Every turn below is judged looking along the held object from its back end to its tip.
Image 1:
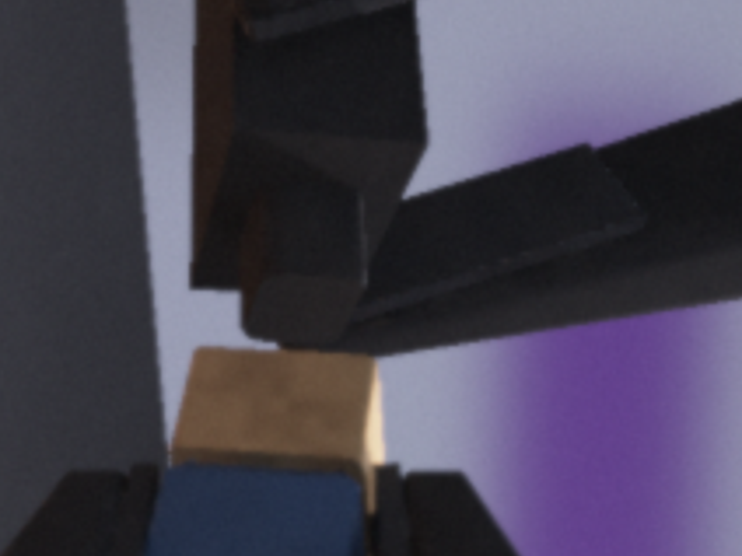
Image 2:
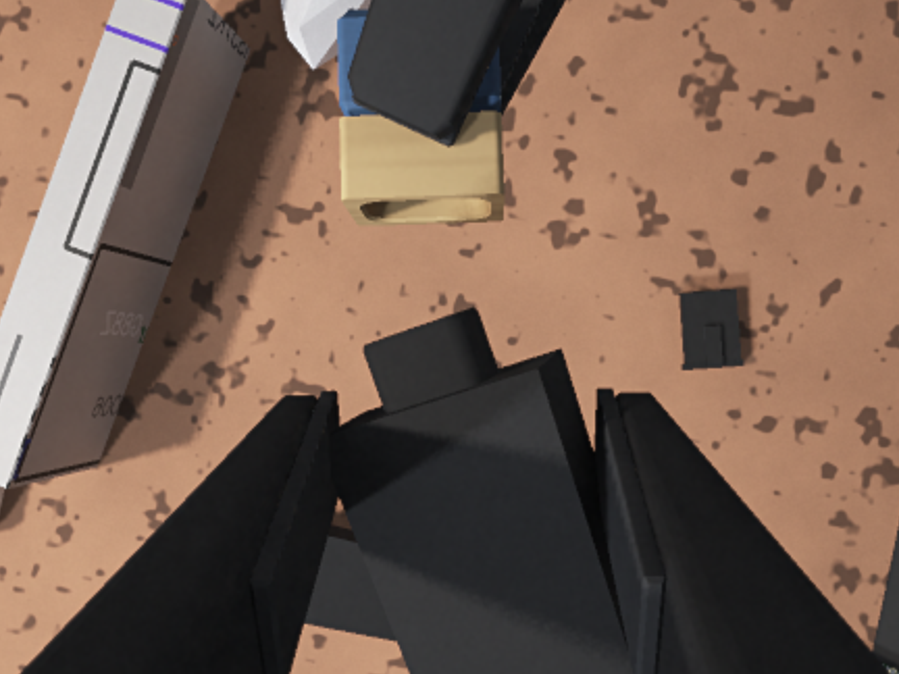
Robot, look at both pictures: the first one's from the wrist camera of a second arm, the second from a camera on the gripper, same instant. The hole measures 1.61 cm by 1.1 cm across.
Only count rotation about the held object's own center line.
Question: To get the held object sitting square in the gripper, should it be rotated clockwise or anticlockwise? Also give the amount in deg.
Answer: clockwise, 14.7°
